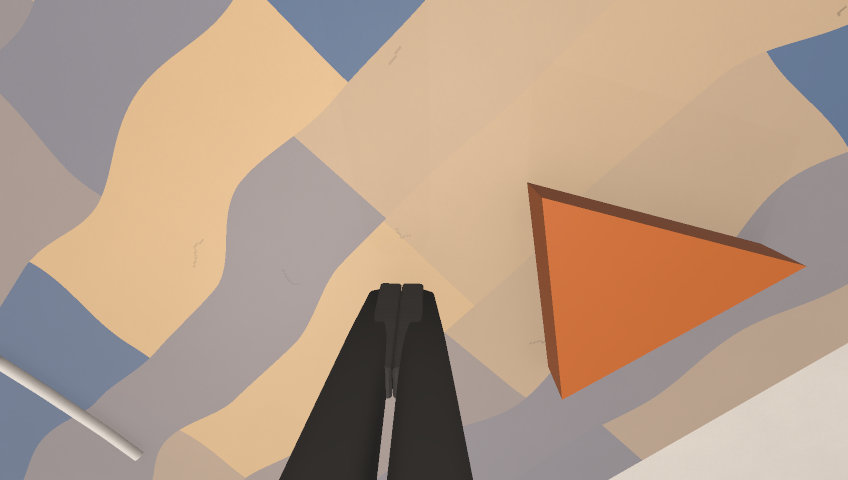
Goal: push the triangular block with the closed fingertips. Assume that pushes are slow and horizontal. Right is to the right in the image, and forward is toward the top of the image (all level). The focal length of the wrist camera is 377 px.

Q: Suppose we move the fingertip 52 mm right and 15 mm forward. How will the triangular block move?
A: It slides, and turns clockwise by about 35° (seen from above).

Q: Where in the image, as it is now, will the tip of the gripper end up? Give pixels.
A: (616, 242)

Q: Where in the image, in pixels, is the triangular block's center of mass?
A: (621, 283)

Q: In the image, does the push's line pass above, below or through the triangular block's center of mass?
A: Above it
